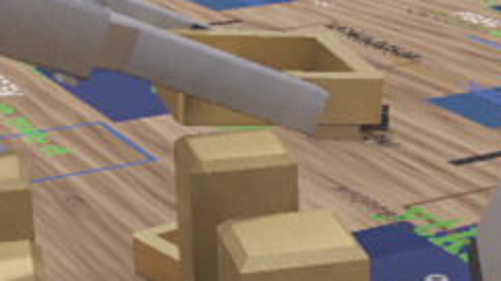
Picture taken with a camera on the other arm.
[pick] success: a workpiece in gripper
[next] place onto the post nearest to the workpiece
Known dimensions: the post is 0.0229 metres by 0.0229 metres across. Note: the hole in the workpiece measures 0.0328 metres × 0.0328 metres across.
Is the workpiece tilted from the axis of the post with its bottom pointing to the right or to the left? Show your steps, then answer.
Bottom at [257, 98]
10 mm back along its center line: [261, 52]
If it were straight, that would be at [256, 52]
The difference has a component of 4.5 px to the right
At about 4.74 px/mm, that's 4.5 / 4.74 = 0.9 mm
Its upper end leans asin(0.9 / 10) = 5° that way, so its bottom points to the left
Final answer: left
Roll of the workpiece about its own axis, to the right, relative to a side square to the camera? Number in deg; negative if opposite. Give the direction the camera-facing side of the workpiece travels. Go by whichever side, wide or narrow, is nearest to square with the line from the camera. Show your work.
Across its bottom, its midline runs from [158, 97] to [352, 98]
Square to the camera, that would run from [157, 90] to [356, 105]
So it's rolled about 15° to the right
Final answer: +15
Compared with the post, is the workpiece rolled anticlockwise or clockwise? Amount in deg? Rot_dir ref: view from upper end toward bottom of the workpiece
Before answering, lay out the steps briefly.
Across its bottom, its midline runs from [158, 97] to [352, 98]
Matched to the post, that would run from [158, 96] to [353, 99]
So it's rolled about 2° anticlockwise
Final answer: anticlockwise, 2 degrees
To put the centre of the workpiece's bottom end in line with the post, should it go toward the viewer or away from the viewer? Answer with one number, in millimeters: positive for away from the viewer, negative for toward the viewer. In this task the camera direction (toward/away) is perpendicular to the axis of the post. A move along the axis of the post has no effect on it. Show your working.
Bottom at [257, 98], post at [233, 143]
Gap along the axis ≈ 9.8 mm
Pushed straight on, it lands at [259, 141]
Its miss has a component of 1.5 px away from the viewer
Scale that way ≈ 1.39 px/mm
Offset = 1.5 / 1.39 = 1.1 mm
Final answer: -1.1
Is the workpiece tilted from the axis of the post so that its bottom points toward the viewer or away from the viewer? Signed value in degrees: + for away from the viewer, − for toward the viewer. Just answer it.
-1
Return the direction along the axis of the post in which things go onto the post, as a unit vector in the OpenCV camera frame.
[0.00, 0.95, 0.30]
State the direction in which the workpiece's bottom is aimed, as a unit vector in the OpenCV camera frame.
[-0.09, 0.96, 0.27]
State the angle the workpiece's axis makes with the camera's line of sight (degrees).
75 degrees
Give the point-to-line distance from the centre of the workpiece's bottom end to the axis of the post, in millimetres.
5.5 mm
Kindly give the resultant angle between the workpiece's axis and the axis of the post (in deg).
5 degrees
